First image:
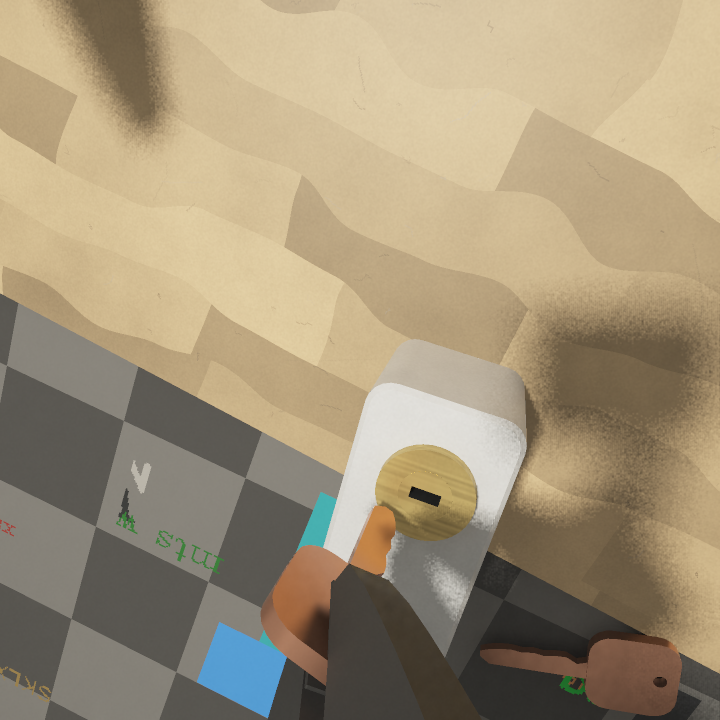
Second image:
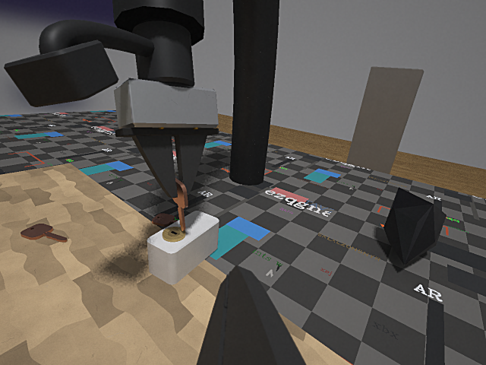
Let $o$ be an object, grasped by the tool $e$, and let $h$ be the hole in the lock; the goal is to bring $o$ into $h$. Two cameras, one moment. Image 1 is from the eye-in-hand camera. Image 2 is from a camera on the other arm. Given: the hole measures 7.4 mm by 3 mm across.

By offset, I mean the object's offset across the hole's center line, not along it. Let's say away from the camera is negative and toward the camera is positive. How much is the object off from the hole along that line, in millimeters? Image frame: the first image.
-6 mm

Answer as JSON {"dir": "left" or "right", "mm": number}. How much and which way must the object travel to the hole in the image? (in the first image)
{"dir": "right", "mm": 7}

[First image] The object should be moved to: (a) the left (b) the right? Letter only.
b

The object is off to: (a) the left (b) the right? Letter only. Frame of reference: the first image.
a

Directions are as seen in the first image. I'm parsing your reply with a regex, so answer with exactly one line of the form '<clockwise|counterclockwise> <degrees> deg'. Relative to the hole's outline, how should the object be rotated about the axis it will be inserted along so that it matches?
counterclockwise 17 deg

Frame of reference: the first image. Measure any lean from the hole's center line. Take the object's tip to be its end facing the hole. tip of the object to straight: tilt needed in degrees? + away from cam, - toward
-8°

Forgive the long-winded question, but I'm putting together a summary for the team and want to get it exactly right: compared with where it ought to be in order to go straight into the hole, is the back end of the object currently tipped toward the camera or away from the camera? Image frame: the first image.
Toward
